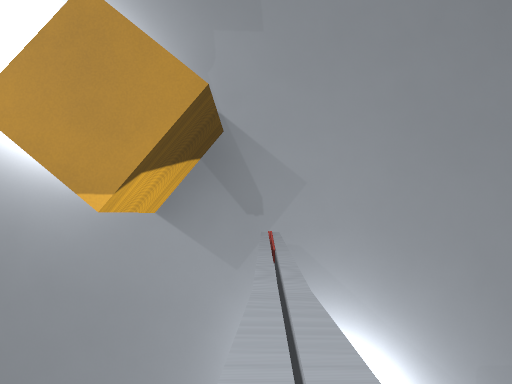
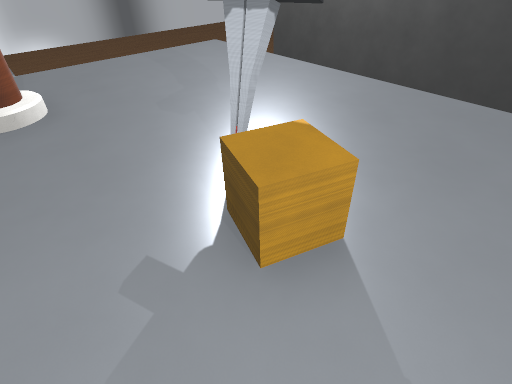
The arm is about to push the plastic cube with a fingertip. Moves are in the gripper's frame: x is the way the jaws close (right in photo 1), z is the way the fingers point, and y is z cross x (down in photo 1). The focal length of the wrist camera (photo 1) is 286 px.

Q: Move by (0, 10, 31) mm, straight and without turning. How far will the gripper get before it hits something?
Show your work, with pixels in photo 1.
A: Path of the gripper's tip: (269, 237) to (266, 233)
Height above the table: 14 mm to -18 mm
After 15 mm, a finger hits the table at (268, 240).
Answer: About 15 mm

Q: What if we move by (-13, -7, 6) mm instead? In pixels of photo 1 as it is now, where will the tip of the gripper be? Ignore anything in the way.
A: (244, 218)

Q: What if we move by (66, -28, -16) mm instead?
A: (428, 192)

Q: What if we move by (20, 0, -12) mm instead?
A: (314, 248)

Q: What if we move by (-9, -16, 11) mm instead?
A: (251, 200)

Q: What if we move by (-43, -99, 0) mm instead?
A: (175, 12)

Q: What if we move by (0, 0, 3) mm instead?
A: (269, 234)
